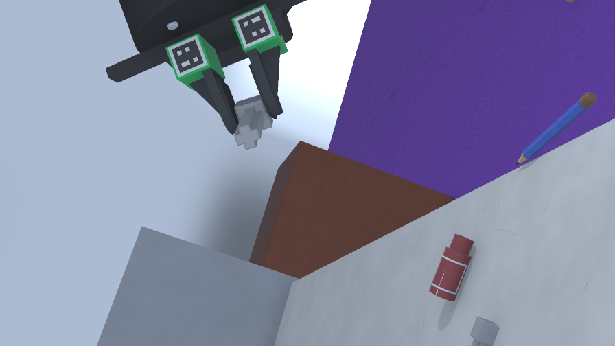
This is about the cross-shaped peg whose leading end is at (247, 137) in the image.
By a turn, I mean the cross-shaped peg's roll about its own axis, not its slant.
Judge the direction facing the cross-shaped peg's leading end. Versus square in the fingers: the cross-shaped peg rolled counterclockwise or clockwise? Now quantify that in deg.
6° clockwise
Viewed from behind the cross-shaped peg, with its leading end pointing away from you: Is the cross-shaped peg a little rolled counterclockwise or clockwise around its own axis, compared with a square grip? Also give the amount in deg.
6° counterclockwise
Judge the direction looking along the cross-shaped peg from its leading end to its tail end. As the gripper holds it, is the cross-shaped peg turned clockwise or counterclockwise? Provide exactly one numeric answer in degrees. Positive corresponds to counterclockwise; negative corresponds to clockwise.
-6
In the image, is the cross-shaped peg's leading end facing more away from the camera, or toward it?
toward
